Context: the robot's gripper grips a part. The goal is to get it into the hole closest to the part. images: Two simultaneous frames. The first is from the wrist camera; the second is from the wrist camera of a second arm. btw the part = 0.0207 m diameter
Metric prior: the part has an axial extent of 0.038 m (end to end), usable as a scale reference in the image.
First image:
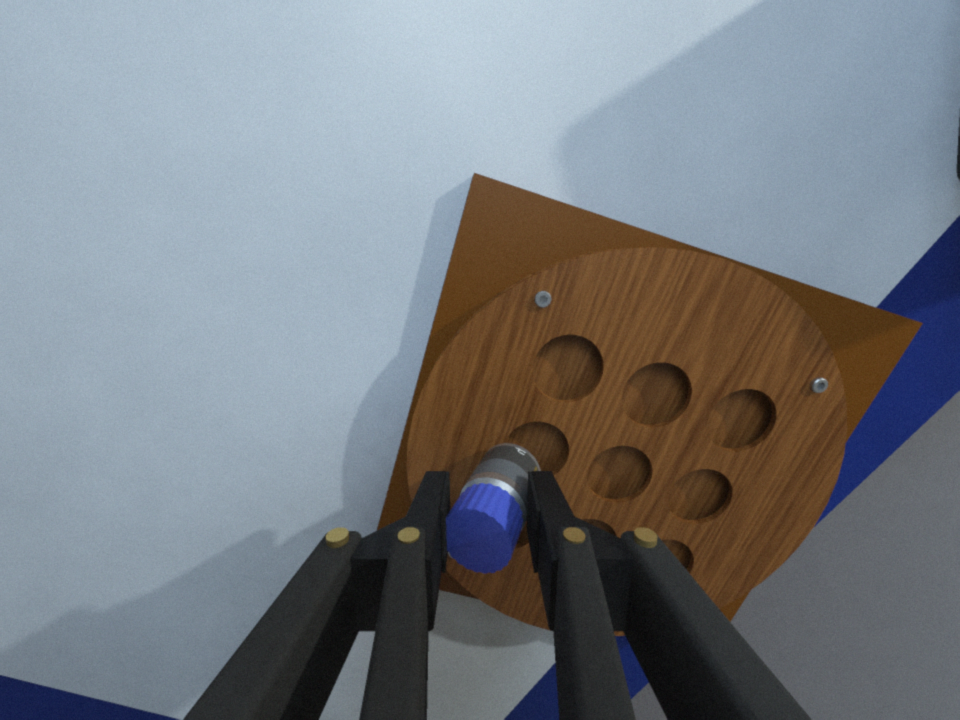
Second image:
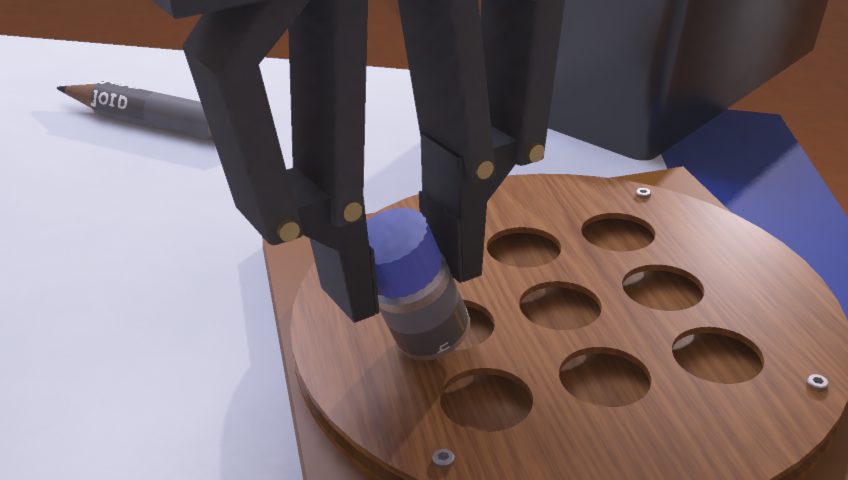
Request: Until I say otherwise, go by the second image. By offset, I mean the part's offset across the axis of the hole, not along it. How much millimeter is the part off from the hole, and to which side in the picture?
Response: 4.9 mm to the left
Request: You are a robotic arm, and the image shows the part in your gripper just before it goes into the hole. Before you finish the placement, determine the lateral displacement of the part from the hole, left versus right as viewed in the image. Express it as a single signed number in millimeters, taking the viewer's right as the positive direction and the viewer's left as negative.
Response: -4.9 mm
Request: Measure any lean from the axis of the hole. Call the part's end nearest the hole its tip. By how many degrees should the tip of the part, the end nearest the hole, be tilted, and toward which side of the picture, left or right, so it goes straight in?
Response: 16.1° to the left
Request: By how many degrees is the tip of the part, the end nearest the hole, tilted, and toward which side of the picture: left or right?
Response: 16.1° to the right
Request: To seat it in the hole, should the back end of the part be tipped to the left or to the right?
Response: right
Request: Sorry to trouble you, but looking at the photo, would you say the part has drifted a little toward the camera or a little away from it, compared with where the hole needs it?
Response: toward
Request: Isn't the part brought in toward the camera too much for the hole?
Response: Yes
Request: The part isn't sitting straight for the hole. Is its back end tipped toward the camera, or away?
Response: Toward
